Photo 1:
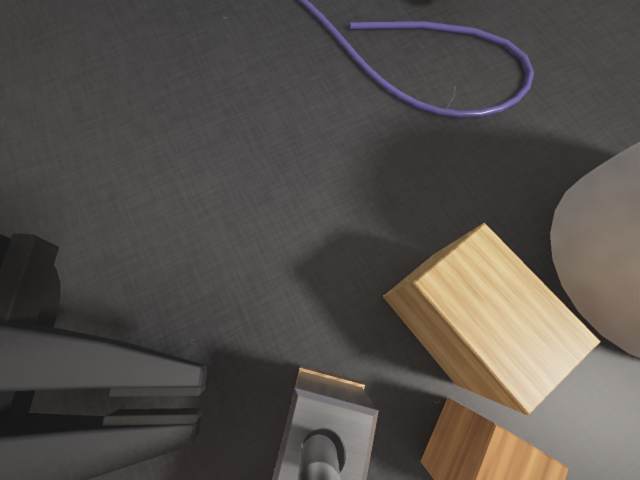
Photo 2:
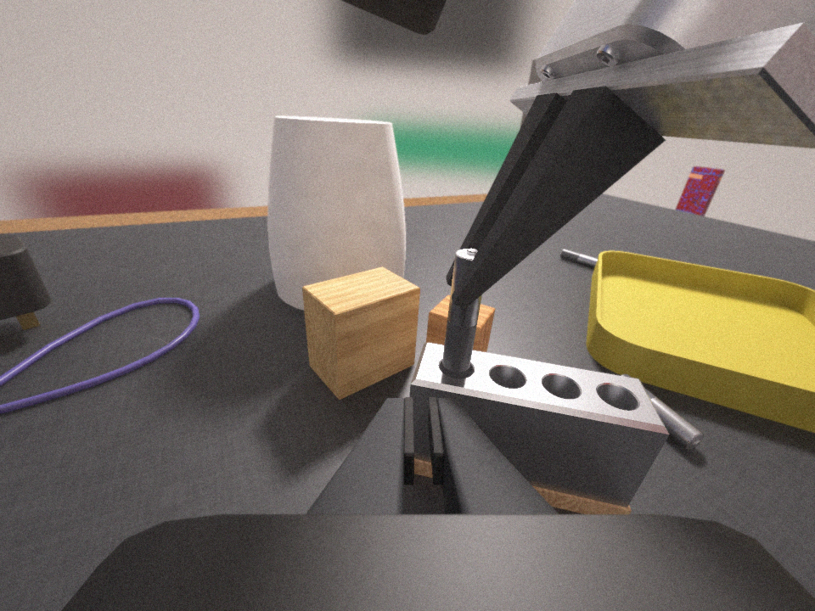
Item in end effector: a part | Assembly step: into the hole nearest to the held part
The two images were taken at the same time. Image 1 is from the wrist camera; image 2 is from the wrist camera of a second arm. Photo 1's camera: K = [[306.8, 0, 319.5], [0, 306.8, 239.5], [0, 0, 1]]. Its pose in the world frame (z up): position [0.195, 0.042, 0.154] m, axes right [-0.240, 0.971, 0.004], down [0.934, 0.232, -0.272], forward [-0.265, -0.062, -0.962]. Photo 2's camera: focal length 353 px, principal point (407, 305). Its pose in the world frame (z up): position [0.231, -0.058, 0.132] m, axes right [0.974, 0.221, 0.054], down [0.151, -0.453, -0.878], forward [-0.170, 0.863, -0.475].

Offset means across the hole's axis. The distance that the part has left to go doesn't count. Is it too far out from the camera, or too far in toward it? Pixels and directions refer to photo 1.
Too far in toward the camera, 0.7 mm.
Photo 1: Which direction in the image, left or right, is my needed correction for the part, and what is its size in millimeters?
Right, 1.1 mm
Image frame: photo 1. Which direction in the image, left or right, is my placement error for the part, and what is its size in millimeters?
Left, 1.1 mm
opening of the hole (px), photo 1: (322, 454)
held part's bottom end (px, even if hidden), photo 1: (318, 454)
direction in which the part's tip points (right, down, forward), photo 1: [0.00, 0.27, 0.96]
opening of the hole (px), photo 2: (456, 366)
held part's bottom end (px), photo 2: (455, 364)
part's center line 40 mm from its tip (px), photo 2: (470, 265)
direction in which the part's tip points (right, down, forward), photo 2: [-0.05, 0.88, 0.47]
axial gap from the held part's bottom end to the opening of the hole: 2.2 mm
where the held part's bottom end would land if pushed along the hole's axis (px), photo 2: (455, 368)
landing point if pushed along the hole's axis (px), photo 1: (318, 451)
